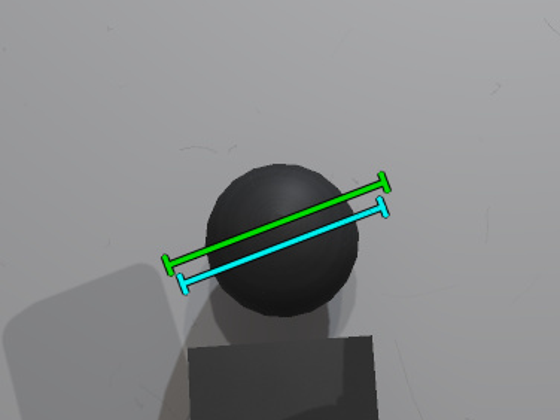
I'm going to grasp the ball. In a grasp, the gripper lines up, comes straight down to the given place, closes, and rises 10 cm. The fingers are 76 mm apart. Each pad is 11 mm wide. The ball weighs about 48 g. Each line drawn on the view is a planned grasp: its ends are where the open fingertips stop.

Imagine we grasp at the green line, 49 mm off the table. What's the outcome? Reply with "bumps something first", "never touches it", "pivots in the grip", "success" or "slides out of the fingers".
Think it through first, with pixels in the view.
Open fingertips: [167, 265] and [384, 182]
Way in: clear.
The fingers overlap it by 4 mm from their tips.
They meet a corner or a slope.
That's too steep for friction to hold.
Answer: slides out of the fingers
